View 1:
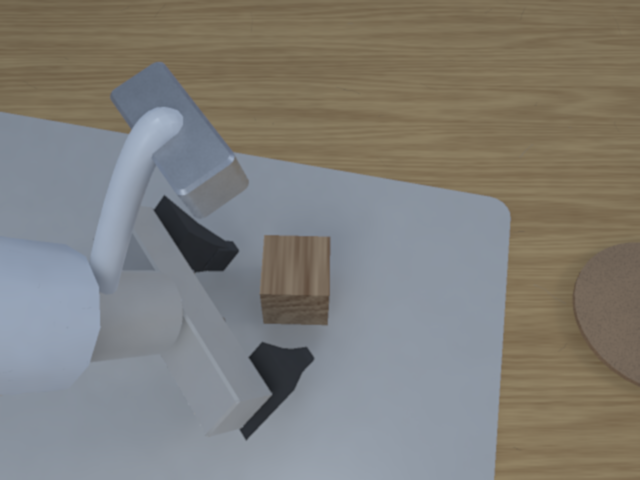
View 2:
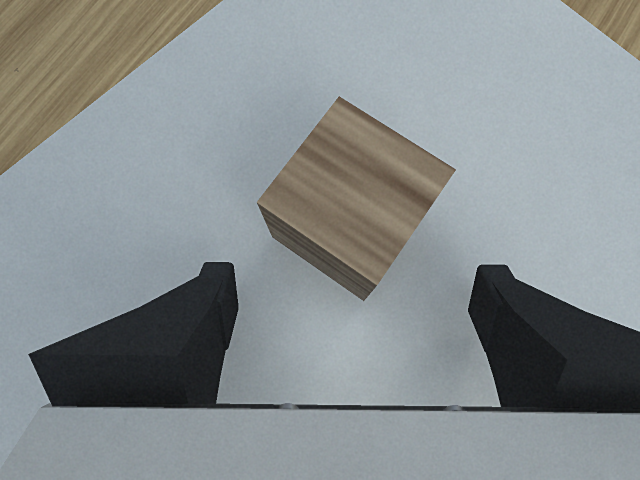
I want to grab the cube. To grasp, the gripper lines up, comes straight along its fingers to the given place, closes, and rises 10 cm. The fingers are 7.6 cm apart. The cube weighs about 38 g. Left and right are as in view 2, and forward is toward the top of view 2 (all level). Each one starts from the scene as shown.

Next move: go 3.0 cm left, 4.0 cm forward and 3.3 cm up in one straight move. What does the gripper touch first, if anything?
The cube

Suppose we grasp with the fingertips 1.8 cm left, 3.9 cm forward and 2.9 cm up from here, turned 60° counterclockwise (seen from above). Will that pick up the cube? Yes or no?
Yes

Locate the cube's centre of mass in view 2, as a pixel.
(352, 207)

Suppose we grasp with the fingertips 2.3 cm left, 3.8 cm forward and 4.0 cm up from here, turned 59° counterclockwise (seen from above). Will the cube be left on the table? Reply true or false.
true

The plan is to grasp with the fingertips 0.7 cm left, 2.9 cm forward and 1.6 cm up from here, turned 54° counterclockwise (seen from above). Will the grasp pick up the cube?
Yes.

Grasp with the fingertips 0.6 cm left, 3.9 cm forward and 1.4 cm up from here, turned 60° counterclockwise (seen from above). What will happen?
It's held firmly, and lifts cleanly.
